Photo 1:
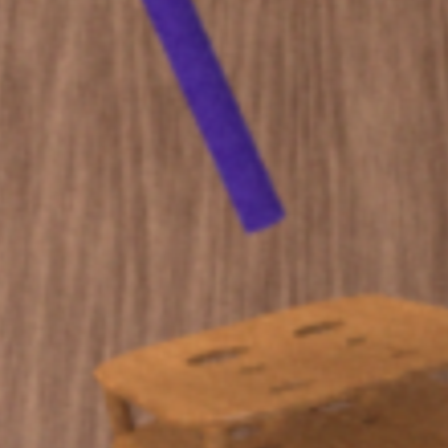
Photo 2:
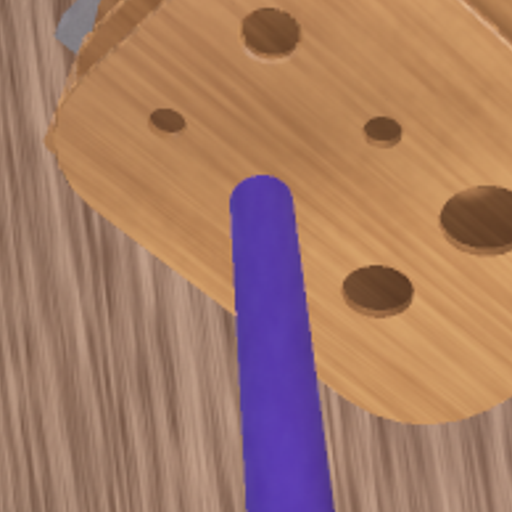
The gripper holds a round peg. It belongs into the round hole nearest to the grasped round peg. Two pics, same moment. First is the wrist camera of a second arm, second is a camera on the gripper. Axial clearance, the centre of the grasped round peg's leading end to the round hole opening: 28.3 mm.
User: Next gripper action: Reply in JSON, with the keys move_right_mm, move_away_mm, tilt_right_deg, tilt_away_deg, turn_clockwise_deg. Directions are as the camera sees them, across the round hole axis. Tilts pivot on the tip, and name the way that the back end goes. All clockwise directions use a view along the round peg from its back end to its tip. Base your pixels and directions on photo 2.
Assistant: {"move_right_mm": -2.8, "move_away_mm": -5.7, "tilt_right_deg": -8, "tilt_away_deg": 10, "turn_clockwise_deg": 0}
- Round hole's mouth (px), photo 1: (291, 384)
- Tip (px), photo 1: (266, 224)
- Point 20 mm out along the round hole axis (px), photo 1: (269, 275)
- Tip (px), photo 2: (261, 202)
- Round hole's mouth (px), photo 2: (270, 36)
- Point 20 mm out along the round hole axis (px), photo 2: (253, 123)
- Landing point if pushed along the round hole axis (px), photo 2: (283, 73)
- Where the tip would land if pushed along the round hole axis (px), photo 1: (296, 376)
